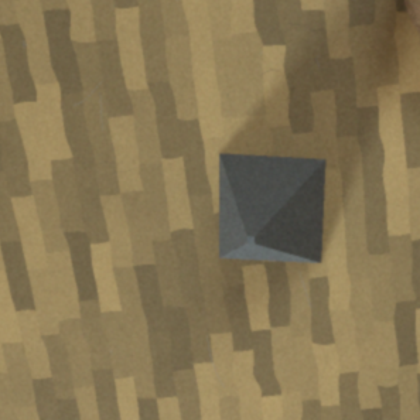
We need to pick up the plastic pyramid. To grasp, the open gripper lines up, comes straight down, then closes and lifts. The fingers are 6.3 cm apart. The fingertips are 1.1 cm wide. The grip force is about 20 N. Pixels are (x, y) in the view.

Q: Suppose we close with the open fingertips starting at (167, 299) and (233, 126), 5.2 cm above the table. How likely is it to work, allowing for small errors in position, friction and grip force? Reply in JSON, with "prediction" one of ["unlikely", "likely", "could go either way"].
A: {"prediction": "unlikely"}
